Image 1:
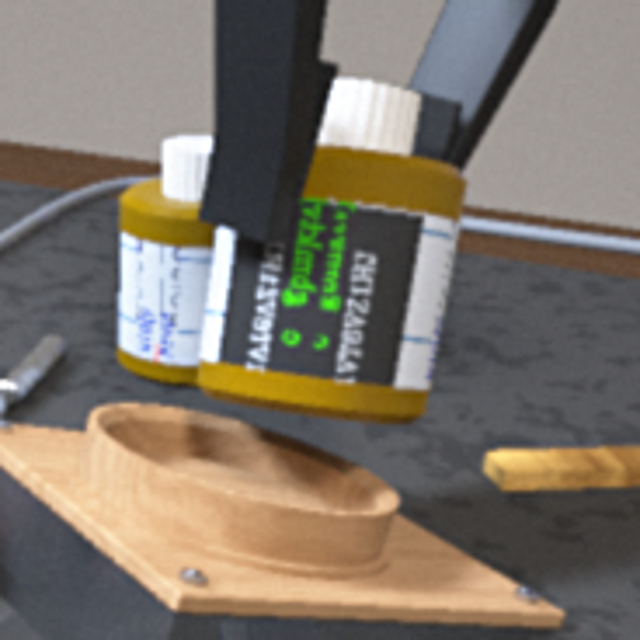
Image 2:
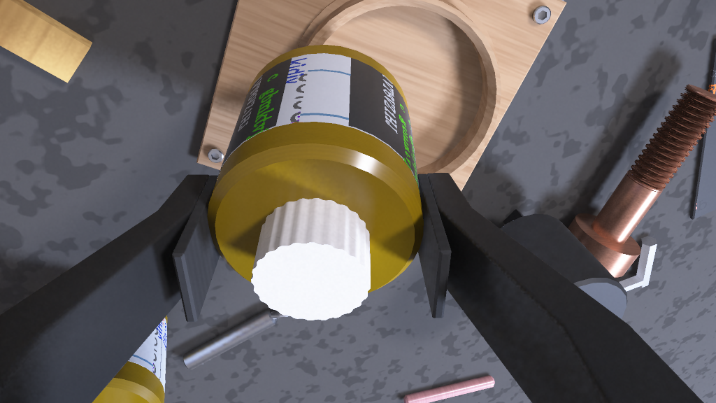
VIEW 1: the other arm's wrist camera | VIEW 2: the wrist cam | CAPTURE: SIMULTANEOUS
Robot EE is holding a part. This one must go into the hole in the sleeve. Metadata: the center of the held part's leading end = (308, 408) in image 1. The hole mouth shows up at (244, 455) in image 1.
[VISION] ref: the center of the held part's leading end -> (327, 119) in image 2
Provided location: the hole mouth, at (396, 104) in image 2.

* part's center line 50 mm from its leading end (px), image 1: (351, 139)
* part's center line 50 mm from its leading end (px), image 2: (314, 251)
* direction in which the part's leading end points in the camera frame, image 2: [0.01, -0.65, 0.76]
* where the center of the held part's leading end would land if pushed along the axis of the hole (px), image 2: (328, 108)
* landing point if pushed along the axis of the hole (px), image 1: (295, 450)
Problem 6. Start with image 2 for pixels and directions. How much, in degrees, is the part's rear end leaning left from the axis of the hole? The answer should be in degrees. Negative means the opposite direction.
2
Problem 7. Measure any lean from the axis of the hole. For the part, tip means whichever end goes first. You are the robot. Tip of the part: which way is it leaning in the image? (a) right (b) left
a
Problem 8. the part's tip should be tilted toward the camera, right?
no
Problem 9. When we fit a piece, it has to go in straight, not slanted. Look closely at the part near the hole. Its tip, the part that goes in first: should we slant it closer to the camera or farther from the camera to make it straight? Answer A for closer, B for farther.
B
